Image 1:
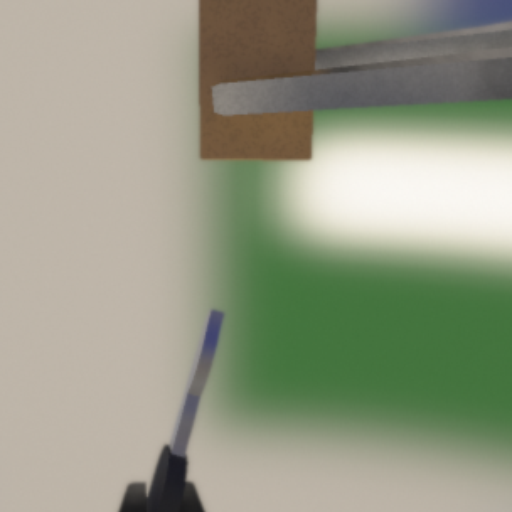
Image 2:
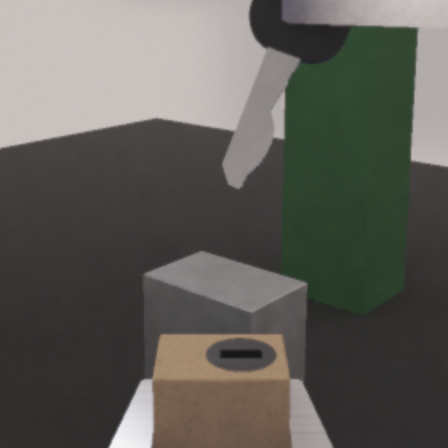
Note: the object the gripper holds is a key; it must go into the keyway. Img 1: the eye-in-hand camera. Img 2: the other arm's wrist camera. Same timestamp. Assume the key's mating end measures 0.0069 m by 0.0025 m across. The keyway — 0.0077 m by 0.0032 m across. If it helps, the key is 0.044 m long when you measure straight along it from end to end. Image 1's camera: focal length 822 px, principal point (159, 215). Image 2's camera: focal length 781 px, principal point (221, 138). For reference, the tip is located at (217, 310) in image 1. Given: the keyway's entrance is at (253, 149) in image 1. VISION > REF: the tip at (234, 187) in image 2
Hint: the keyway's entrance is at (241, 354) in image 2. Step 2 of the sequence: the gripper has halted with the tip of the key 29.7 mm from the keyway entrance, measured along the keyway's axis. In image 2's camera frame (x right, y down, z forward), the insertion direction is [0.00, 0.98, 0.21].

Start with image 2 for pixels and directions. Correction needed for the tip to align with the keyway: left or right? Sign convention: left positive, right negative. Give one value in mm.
-1.3

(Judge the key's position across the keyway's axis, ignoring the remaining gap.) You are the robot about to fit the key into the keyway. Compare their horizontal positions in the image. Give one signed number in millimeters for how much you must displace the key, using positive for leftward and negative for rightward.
-1.3 mm

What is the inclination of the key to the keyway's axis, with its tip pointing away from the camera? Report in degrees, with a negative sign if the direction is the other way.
-16

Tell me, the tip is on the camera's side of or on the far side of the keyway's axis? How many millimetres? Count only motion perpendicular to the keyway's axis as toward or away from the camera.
6.0 mm to the far side

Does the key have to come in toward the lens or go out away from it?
in

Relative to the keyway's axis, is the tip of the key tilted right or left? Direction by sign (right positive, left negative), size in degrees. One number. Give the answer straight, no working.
-21

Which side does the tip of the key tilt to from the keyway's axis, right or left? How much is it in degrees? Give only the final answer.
21° left

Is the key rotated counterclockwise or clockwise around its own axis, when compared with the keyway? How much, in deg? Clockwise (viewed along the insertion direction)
8° clockwise

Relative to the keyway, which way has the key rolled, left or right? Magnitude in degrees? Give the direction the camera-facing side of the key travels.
8° left
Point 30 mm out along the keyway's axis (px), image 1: (251, 315)
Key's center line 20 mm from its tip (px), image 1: (186, 419)
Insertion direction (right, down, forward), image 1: [-0.02, -0.96, -0.29]
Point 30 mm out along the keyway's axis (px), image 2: (241, 194)
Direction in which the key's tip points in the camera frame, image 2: [-0.36, 0.93, -0.06]
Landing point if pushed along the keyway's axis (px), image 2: (233, 339)
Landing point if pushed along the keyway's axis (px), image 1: (217, 147)

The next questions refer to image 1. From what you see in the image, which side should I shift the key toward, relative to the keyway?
The right

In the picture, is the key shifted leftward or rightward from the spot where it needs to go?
It's shifted leftward.

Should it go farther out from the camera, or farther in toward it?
Farther in toward the camera, 1.4 mm.

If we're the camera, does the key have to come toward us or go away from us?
toward us
